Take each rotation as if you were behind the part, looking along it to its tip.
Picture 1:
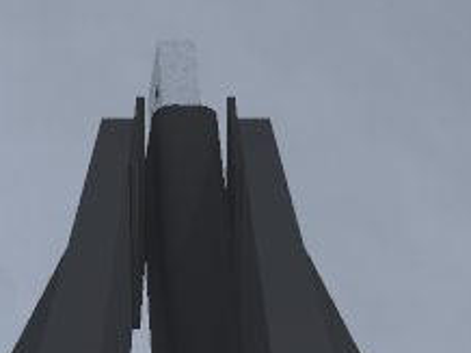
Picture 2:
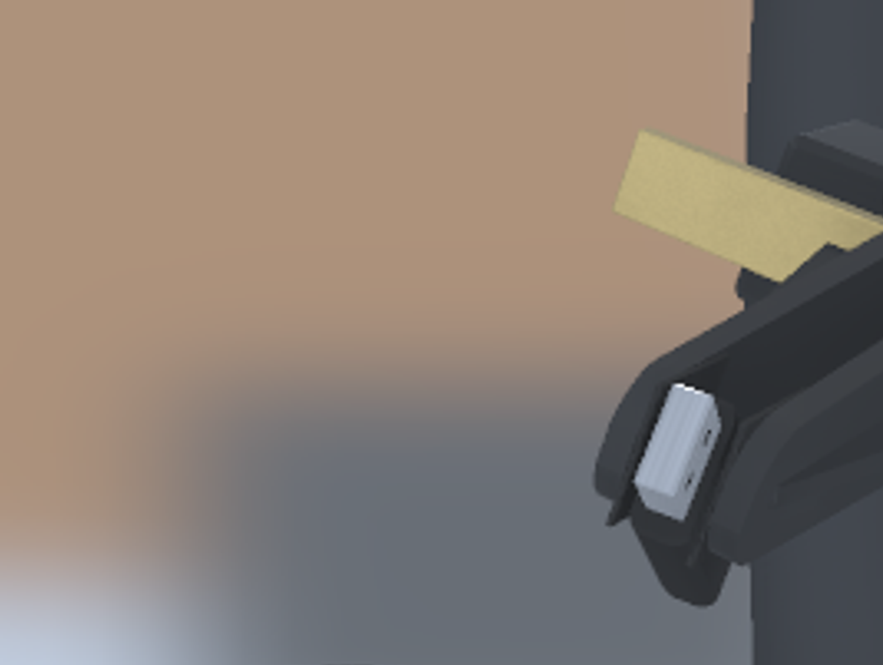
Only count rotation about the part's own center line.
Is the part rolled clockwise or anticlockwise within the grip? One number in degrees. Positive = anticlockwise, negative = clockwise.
-7.3
